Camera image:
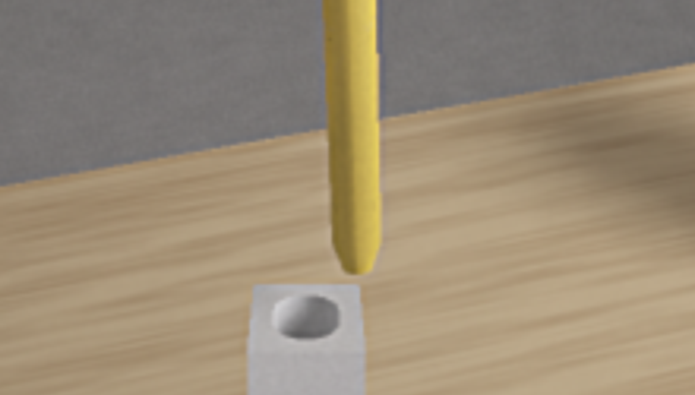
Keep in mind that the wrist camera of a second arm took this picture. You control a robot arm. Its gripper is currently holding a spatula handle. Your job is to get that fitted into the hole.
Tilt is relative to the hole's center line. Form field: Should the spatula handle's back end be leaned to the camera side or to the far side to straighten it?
The back end should be leaned 4° to the camera side.
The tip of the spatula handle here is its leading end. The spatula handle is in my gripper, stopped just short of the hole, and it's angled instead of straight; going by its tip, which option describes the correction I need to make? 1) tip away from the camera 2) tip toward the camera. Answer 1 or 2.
1
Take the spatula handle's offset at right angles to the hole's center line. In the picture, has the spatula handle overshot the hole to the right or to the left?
It has overshot to the right.
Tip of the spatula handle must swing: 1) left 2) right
1
